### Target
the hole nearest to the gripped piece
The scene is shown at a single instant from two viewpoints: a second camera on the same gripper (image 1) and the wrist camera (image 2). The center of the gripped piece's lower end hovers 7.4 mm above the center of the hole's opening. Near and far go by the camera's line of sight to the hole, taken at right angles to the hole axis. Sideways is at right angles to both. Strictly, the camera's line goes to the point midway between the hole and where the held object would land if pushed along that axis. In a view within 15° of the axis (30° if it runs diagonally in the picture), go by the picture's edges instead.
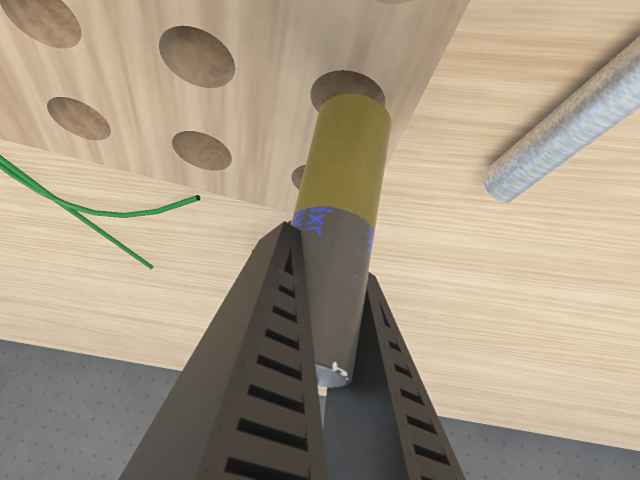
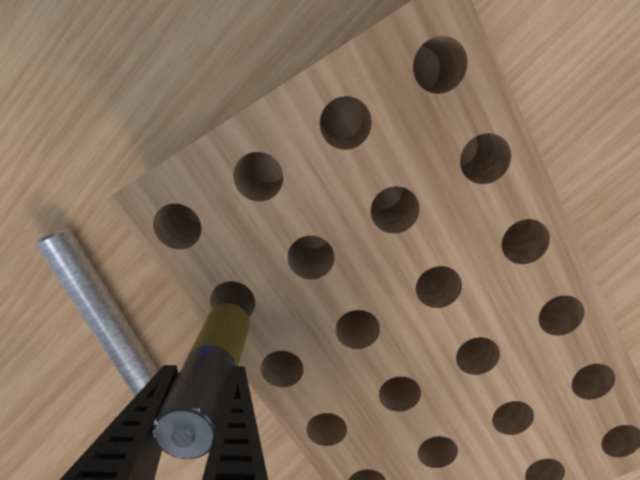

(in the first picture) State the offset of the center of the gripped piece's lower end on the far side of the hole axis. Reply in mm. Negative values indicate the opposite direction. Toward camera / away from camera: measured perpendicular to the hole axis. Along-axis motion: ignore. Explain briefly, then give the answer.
The first picture: tip at (355, 119), hole at (347, 99)
The second picture: tip at (228, 322), hole at (232, 302)
Let g be the gap along the axis, d the offset away from the first picture's camera, and s the offset to the right in the first picture
s ≈ 2.3 mm
In the first picture it looks 3.3 mm out along the axis: 0.72 g + 0.69 d - 0.01 s = 3.3
In the second picture it looks 6.6 mm out along the axis: 0.48 g - 0.44 d + 0.75 s = 6.6
Solving: g = 7.4 mm, d = -3.0 mm
=> -3.0
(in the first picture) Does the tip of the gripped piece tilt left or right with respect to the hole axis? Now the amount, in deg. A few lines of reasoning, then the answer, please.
Tip at (355, 119)
30 mm back along its center line: (327, 255)
If it were straight, that would be at (327, 255)
The difference has a component of 0.0 px left
At about 6.03 px/mm, that's 0.0 / 6.03 = 0.0 mm
Its tail end leans asin(0.0 / 30) = 0° that way
=> 0°
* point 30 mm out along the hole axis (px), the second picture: (212, 351)
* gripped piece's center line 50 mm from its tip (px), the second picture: (184, 435)
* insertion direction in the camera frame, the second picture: [0.00, -0.31, 0.95]
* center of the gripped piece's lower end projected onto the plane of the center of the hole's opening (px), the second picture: (232, 311)
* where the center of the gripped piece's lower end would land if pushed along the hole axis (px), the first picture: (360, 92)
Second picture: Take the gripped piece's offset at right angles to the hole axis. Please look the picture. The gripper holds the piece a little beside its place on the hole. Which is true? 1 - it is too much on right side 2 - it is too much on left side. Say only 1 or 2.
1
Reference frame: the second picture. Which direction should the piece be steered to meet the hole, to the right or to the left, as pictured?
It should be steered to the left.
